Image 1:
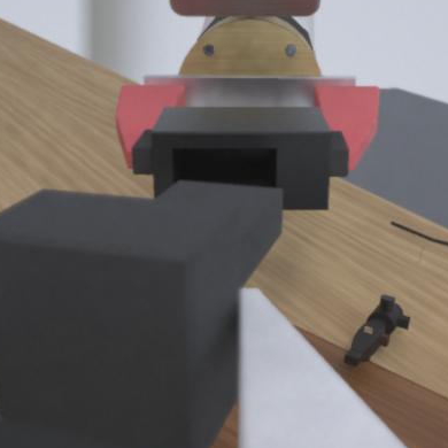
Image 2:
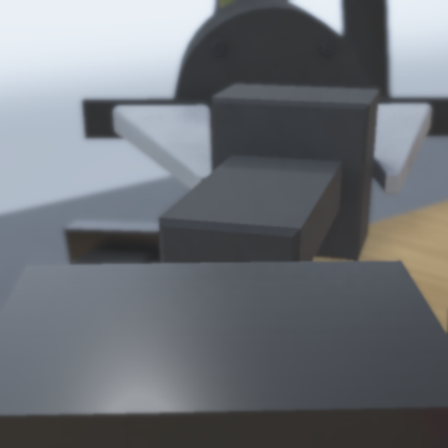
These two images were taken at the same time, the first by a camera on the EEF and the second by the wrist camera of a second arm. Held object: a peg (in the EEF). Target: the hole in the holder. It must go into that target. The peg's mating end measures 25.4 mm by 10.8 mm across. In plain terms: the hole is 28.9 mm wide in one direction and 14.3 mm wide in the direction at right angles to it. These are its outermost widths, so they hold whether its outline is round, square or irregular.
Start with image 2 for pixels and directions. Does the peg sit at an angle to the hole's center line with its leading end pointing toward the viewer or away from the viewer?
Toward
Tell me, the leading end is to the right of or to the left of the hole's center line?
Left
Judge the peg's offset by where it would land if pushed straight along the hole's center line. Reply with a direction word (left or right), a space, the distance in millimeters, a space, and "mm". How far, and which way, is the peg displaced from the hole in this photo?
left 2.3 mm
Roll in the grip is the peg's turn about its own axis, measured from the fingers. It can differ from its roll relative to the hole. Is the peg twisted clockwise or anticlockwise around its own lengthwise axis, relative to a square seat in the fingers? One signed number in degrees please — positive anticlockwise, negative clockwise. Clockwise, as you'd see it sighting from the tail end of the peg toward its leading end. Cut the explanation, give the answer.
0
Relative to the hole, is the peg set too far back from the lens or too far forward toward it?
Too far forward toward the lens, 1.2 mm.
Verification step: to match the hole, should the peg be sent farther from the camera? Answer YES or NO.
YES
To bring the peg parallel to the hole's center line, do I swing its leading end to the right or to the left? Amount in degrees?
16 deg right
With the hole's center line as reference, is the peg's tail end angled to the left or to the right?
Right
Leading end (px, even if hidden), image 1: [232, 204]
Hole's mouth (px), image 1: [224, 173]
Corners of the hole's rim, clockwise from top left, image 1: [171, 148], [277, 148], [276, 198], [173, 198]
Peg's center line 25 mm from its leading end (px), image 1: [196, 240]
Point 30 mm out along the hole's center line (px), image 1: [222, 206]
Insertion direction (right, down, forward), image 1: [0.00, -0.38, 0.92]
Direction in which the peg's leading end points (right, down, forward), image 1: [0.28, -0.38, 0.88]
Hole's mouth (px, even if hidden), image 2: [249, 340]
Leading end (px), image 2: [226, 254]
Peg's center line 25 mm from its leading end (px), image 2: [258, 214]
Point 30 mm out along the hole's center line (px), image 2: [240, 264]
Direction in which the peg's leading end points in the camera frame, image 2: [-0.25, 0.44, -0.86]
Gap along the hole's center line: 32.3 mm
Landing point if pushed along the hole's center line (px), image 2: [232, 333]
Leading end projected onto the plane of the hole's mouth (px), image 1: [233, 170]
